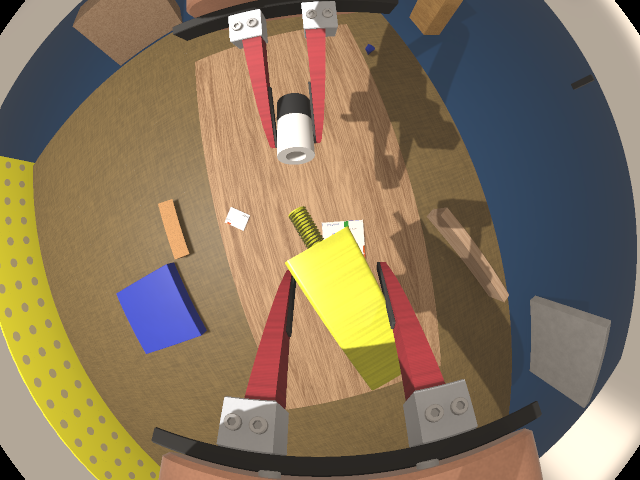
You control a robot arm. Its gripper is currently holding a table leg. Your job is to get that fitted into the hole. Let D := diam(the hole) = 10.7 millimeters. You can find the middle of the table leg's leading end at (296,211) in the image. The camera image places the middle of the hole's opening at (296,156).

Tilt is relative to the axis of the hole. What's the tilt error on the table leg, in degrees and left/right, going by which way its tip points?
25° left
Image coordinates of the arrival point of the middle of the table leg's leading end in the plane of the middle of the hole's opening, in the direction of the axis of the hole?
(293,156)
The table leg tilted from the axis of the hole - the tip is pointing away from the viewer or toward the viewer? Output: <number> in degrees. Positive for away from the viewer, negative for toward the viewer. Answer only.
+3
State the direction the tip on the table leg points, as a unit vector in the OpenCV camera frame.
[-0.50, -0.86, 0.14]
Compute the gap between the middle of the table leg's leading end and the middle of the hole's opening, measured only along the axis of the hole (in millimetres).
30 mm
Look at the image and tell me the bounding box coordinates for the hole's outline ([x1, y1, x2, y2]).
[285, 151, 306, 160]
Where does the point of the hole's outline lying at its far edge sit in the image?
(296,160)
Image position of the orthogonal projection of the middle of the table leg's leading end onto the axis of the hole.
(299,211)
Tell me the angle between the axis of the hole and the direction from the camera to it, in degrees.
62°
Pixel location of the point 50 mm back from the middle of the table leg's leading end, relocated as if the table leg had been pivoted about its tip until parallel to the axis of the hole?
(304,315)
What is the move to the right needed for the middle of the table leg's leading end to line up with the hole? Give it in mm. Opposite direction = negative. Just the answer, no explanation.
+1
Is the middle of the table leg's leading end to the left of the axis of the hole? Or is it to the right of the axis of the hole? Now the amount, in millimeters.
Left, 1 mm
